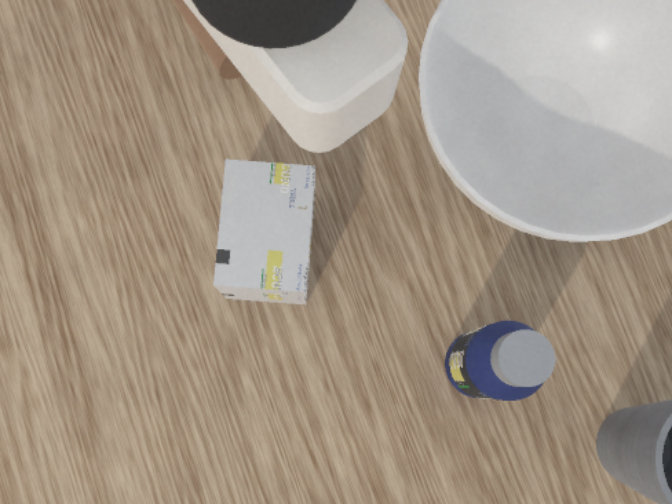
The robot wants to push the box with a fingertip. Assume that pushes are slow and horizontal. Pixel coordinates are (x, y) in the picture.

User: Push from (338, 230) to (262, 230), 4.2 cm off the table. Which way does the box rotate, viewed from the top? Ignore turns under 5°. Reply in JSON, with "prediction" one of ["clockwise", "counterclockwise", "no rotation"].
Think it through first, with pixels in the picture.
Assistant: In the picture, it goes mostly left.
The center of mass is at (268, 236). Projected to the push's height, it's at (266, 230).
The push's line passes through the center of mass.
Pushing left, through the center of mass, slides it with almost no turn.
Answer: {"prediction": "no rotation"}
